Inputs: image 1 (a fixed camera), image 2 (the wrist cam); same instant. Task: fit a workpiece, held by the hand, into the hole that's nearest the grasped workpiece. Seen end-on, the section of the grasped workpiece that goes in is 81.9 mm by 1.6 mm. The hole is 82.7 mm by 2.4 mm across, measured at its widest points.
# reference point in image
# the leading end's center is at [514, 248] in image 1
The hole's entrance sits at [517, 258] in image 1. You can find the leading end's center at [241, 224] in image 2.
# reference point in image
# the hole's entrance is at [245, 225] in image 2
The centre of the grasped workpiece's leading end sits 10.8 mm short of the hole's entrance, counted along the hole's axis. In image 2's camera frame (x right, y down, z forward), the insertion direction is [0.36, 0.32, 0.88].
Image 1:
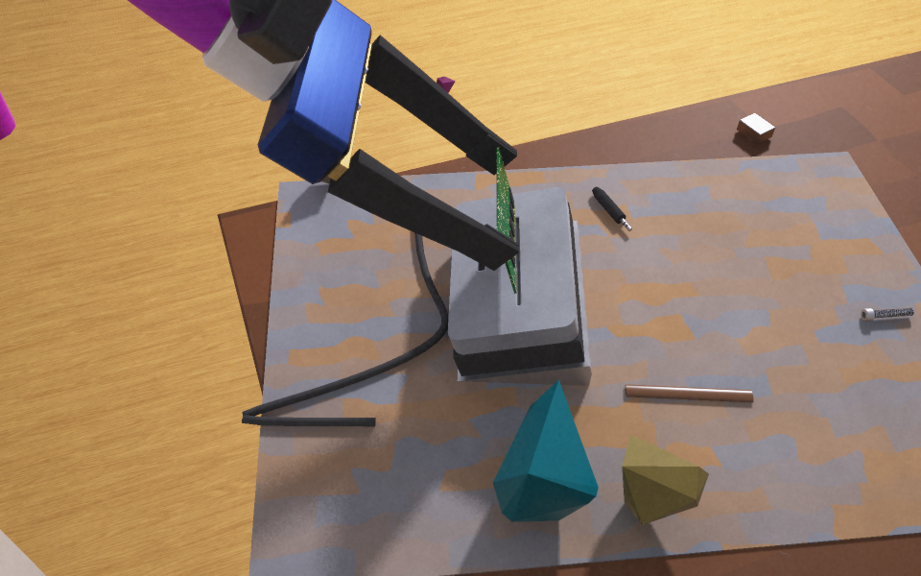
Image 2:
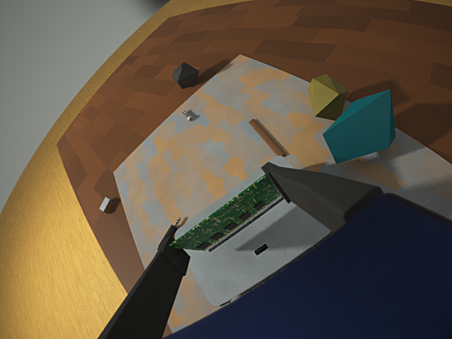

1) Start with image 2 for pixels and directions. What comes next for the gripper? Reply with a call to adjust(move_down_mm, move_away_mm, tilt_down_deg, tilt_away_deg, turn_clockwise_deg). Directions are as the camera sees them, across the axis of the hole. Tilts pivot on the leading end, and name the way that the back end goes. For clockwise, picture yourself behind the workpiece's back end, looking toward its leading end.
adjust(0.0, -0.1, 0, 0, 0)

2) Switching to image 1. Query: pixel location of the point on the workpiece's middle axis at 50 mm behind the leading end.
[499, 195]

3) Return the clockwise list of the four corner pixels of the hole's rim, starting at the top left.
[515, 218], [518, 218], [520, 303], [516, 303]

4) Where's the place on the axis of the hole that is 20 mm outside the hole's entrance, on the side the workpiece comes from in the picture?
[512, 239]

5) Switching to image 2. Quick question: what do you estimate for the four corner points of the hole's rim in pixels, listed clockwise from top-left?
[209, 249], [281, 197], [283, 199], [210, 251]

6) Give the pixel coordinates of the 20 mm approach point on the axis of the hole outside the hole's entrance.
[238, 222]

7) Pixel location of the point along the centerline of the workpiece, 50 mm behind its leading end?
[218, 214]

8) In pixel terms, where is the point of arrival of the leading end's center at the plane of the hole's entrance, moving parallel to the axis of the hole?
[245, 225]

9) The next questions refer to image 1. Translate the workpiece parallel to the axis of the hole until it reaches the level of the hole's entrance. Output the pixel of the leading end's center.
[517, 258]
